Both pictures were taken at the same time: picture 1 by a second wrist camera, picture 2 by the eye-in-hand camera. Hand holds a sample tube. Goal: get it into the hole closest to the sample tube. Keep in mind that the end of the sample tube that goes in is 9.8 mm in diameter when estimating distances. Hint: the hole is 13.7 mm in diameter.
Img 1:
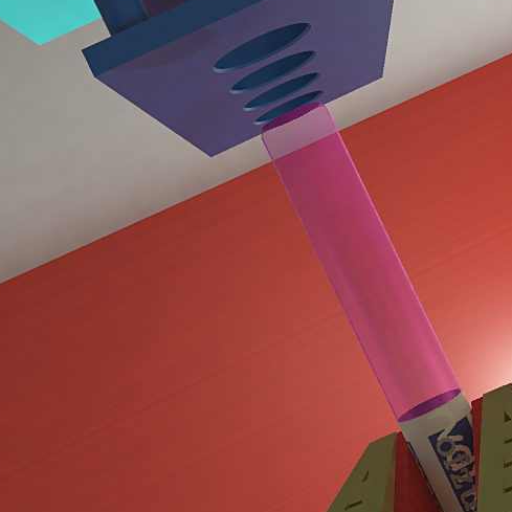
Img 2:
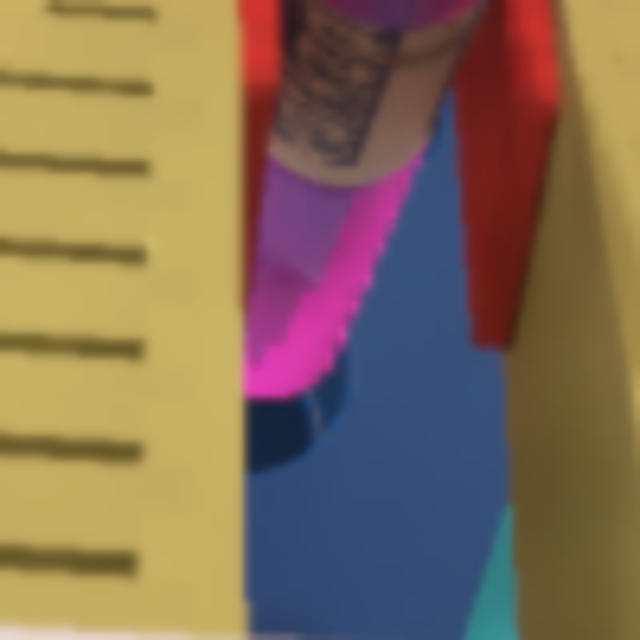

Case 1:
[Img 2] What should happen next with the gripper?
It's lined up and straight, so push it straight in.

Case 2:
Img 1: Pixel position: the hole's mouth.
(262, 48)

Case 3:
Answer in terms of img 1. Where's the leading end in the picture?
(290, 116)

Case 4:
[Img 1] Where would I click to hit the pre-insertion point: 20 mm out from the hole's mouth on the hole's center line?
(326, 182)

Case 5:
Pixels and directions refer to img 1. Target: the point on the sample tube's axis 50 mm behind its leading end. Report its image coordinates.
(450, 448)

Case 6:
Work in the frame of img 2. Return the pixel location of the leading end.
(264, 318)

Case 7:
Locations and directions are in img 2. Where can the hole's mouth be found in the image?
(242, 359)

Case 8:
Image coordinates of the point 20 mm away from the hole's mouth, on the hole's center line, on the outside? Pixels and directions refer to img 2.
(270, 273)

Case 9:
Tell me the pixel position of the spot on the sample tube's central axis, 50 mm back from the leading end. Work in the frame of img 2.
(356, 39)

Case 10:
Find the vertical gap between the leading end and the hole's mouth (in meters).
0.0099 m

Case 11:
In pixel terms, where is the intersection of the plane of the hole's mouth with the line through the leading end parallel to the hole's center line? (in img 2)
(251, 359)

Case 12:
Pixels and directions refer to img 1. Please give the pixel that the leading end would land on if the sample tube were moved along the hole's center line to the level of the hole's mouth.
(258, 50)
